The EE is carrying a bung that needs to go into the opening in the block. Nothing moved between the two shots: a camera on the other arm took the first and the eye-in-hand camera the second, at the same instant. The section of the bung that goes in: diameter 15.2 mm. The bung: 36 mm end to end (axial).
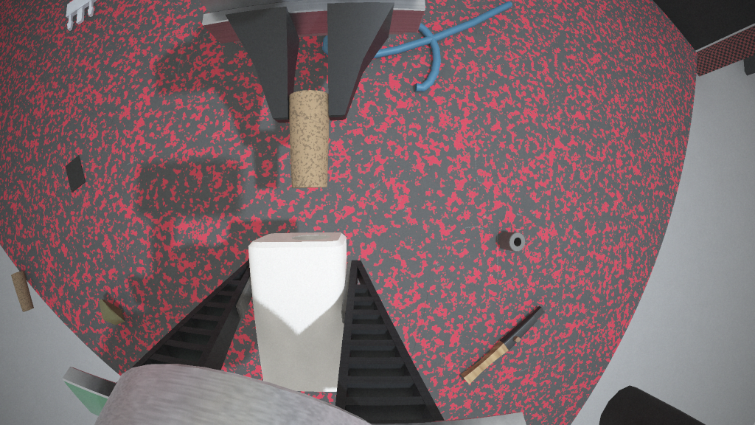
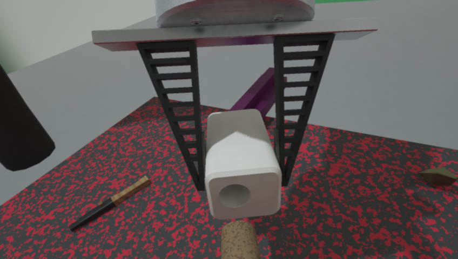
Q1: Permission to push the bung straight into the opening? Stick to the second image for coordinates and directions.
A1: Yes. It's lined up and straight, so push it straight in.
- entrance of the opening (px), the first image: [311, 237]
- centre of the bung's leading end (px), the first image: [309, 187]
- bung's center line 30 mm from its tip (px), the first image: [309, 111]
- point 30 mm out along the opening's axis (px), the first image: [309, 159]
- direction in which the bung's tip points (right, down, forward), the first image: [0.02, 1.00, 0.06]
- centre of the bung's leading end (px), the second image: [238, 231]
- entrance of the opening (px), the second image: [234, 196]
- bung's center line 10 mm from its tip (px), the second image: [240, 255]
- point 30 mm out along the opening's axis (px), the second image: [240, 257]
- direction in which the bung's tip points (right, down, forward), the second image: [-0.05, -0.52, 0.85]
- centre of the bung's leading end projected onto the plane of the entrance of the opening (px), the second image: [234, 195]
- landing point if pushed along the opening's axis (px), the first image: [311, 237]
